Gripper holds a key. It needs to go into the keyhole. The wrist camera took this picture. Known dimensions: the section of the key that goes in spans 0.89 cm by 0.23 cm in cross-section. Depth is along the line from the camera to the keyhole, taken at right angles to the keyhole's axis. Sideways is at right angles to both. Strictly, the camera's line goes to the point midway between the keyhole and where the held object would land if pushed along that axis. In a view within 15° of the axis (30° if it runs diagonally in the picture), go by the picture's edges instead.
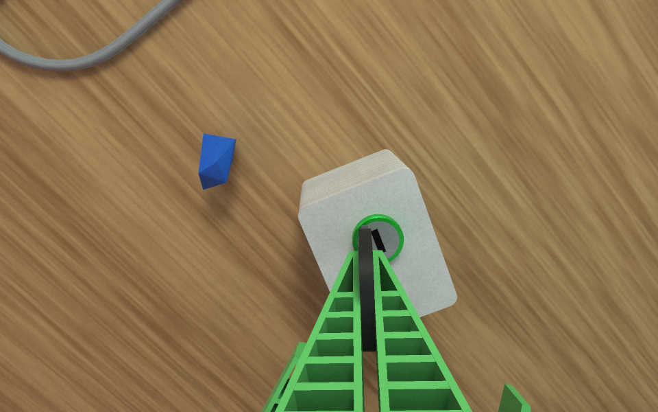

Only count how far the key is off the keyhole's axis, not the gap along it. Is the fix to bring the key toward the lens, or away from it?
Away from the lens, 7.1 mm.
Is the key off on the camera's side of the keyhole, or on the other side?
the camera's side
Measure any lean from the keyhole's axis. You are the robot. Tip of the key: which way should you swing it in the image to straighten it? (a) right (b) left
b
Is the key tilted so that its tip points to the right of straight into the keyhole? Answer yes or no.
yes
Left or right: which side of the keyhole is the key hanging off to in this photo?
left
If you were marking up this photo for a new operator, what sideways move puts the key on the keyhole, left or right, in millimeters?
Right, 3.0 mm
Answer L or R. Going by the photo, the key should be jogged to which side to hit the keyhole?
R
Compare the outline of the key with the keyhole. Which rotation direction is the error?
Clockwise
